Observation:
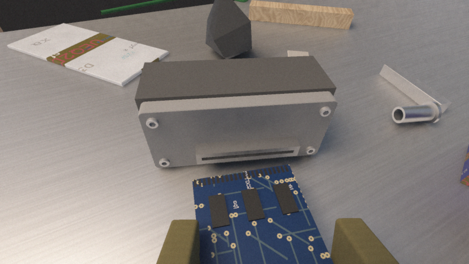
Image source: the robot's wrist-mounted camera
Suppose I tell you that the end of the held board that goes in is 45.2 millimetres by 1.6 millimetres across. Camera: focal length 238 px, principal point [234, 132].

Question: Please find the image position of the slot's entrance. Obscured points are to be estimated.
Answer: [248, 155]
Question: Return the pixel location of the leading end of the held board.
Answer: [241, 172]
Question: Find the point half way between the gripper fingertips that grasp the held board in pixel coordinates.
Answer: [266, 245]
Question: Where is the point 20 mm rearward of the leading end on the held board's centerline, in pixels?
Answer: [253, 213]
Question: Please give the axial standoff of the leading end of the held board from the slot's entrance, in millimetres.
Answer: 9.9 mm
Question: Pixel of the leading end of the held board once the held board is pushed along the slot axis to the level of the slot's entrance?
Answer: [238, 155]
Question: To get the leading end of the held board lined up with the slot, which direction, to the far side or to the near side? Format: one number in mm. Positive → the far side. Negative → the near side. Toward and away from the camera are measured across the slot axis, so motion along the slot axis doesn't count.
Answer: 1.1
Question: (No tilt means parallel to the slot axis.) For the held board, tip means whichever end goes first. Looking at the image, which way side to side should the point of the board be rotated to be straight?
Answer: Right
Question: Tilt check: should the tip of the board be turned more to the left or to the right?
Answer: right
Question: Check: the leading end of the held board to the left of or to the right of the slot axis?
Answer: Left
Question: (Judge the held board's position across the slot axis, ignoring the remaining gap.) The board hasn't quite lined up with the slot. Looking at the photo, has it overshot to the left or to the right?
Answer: It has overshot to the left.
